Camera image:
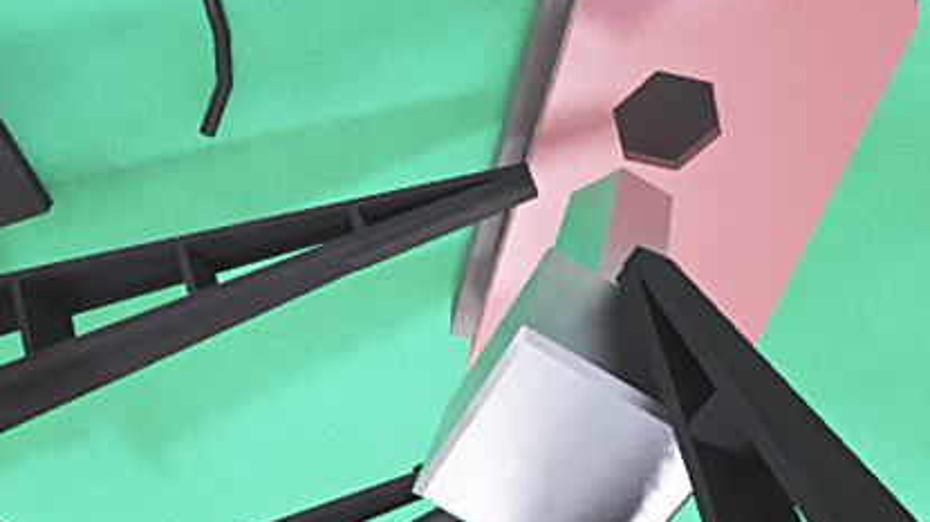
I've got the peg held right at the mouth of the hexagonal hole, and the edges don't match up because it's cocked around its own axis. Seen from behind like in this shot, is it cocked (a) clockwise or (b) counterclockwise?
a
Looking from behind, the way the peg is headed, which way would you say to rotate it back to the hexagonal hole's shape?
Counterclockwise.
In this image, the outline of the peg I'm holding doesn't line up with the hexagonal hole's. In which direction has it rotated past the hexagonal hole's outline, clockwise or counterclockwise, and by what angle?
Clockwise, 14°.
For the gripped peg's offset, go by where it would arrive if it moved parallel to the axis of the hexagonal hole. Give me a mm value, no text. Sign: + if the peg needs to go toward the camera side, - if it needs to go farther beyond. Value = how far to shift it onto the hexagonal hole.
-5.6
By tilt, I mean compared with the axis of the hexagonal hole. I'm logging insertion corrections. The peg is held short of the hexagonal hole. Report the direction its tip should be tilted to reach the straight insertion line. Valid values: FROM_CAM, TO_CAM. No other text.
TO_CAM
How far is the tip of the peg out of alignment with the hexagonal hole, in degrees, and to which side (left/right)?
7 degrees, right
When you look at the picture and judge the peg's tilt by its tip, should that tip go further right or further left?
The tip should go further left.
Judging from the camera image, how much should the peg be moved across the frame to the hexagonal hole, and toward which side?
9.9 mm toward the right
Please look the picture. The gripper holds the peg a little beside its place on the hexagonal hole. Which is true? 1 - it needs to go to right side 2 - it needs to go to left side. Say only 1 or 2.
1
